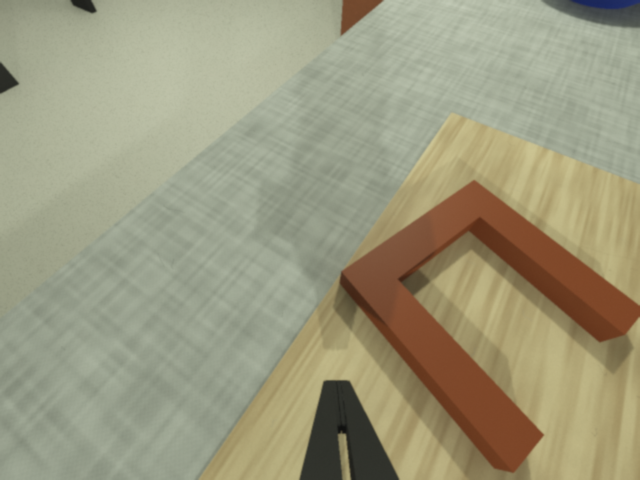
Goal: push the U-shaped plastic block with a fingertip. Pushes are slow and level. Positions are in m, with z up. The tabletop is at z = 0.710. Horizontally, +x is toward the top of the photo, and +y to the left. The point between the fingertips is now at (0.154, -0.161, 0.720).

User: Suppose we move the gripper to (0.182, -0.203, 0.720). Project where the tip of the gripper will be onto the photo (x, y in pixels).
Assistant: (415, 323)

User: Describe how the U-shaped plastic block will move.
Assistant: It slides along with almost no turn.
